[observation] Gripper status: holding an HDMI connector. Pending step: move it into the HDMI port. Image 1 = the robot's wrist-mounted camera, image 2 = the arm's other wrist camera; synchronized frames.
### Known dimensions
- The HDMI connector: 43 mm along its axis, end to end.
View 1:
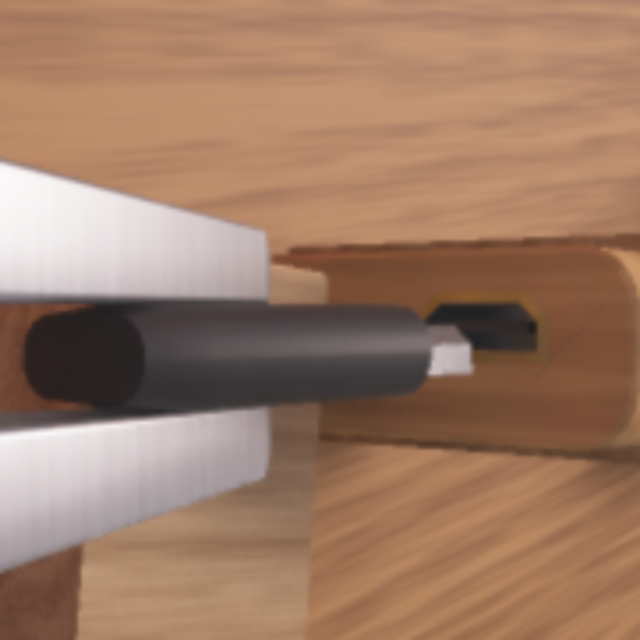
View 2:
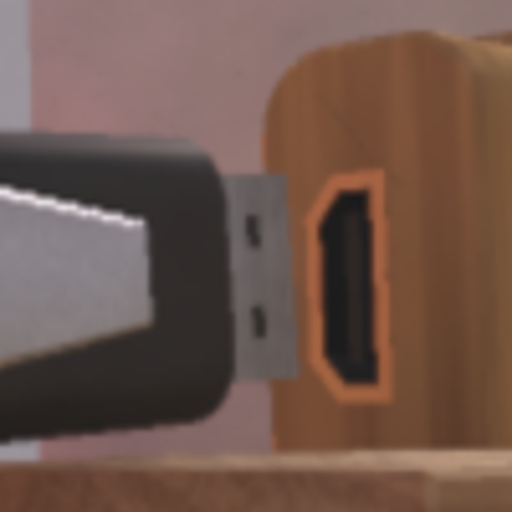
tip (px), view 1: (416, 348)

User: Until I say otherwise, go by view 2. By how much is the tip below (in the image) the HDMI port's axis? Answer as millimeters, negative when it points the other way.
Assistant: -0.5

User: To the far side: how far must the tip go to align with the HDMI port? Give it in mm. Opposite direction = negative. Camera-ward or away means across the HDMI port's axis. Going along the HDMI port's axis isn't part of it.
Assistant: +2.3
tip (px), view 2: (269, 277)
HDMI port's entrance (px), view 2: (347, 287)

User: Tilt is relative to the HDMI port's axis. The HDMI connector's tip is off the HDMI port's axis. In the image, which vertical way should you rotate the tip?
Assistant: Down

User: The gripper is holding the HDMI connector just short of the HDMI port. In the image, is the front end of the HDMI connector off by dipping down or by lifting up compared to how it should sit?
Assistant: up
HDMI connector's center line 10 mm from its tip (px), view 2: (175, 280)
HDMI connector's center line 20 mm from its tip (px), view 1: (279, 352)
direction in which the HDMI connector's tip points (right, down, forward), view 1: [0.68, 0.01, 0.73]
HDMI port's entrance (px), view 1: (479, 326)
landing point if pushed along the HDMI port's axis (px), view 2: (373, 282)
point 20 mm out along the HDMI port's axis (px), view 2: (165, 280)
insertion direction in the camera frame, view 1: [0.64, 0.04, 0.77]
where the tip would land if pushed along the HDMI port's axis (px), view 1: (480, 348)
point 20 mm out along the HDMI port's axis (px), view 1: (365, 323)
